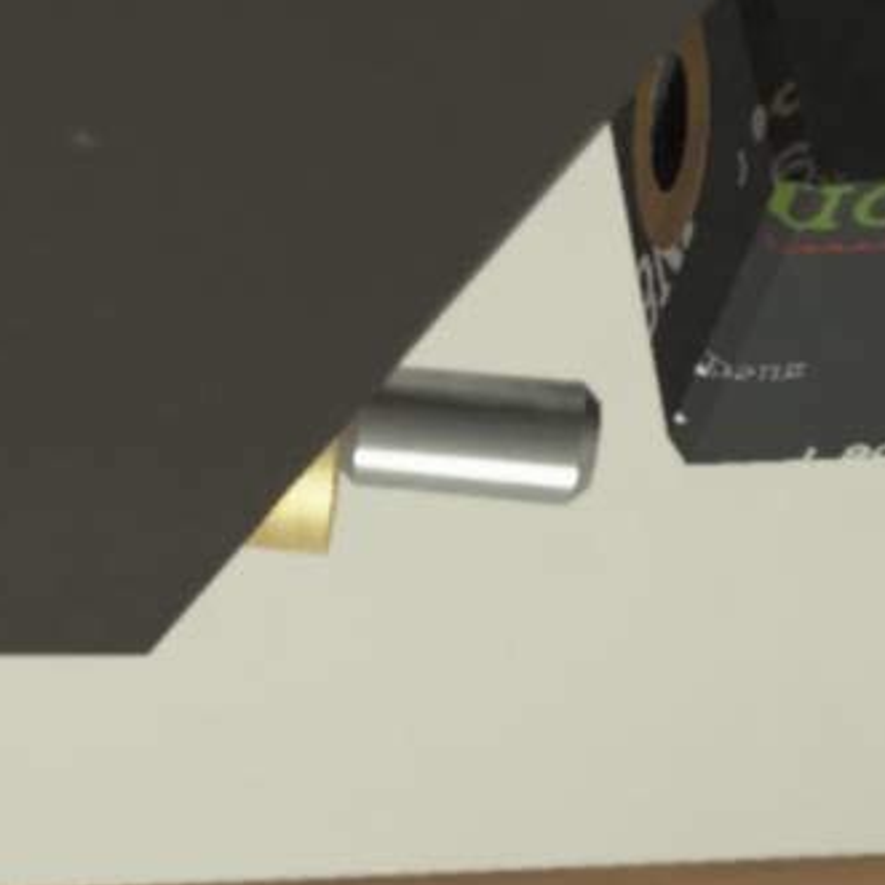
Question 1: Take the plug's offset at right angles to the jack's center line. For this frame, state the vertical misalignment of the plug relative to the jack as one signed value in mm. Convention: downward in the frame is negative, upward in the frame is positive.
-14 mm
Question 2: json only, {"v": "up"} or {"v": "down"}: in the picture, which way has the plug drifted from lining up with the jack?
{"v": "down"}
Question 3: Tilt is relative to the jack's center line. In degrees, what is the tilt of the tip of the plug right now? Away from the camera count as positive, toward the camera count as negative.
-8.8°
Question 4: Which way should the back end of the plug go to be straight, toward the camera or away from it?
Toward the camera, by 8.8°.
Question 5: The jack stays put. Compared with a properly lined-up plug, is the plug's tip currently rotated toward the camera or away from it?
The tip is rotated 8.8° toward the camera.
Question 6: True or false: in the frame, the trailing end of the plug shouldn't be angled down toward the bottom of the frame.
False
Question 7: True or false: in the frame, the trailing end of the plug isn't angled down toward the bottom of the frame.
True
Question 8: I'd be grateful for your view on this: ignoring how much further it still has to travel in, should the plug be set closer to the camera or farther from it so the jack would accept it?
farther
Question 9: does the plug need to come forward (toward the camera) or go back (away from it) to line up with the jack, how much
back, 4 mm
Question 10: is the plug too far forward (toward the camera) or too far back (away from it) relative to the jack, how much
too far forward, 4 mm
